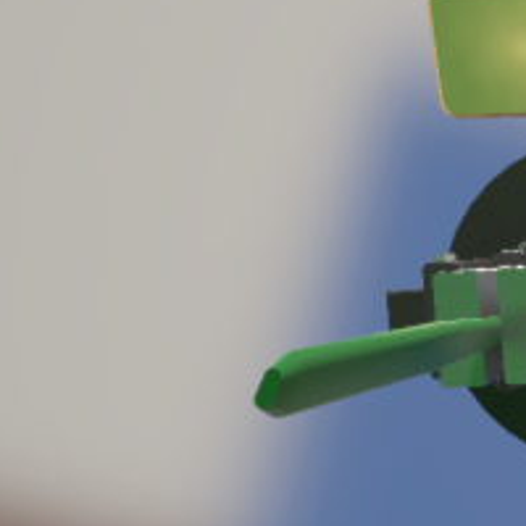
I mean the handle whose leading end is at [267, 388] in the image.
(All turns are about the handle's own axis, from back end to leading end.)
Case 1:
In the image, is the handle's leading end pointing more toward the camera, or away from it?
toward
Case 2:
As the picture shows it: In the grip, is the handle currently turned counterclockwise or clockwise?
clockwise
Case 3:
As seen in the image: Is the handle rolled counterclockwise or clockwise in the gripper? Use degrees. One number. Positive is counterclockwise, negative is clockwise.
-30.0
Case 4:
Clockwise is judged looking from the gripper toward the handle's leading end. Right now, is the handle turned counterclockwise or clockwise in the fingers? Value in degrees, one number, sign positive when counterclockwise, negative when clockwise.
30.0
